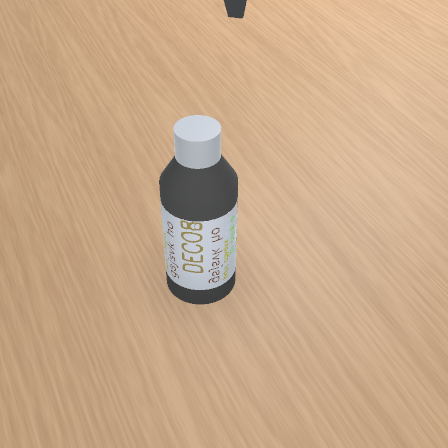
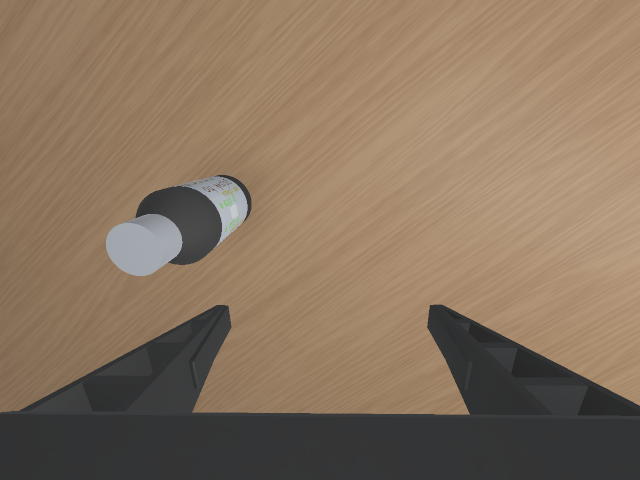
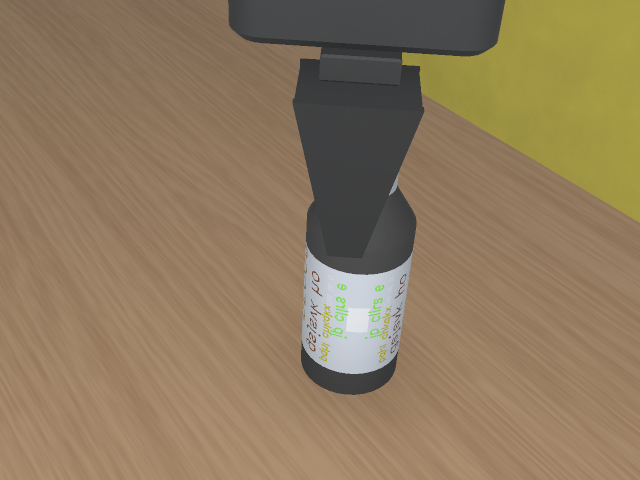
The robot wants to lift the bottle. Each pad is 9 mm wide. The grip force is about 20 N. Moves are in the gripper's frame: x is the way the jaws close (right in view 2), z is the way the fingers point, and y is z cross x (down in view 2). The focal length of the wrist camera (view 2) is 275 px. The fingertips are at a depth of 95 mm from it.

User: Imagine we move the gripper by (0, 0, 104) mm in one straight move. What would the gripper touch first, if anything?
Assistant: Nothing

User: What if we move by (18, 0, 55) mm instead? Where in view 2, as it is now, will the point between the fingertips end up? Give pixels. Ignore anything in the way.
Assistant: (361, 256)

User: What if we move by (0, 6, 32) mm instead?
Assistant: (327, 287)

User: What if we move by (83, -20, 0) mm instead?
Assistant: (591, 260)

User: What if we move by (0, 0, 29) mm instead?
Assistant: (327, 278)

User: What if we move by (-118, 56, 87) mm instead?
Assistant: (163, 313)

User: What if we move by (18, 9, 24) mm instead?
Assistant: (369, 302)

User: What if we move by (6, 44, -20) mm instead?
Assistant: (347, 469)

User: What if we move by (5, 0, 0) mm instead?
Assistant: (344, 316)
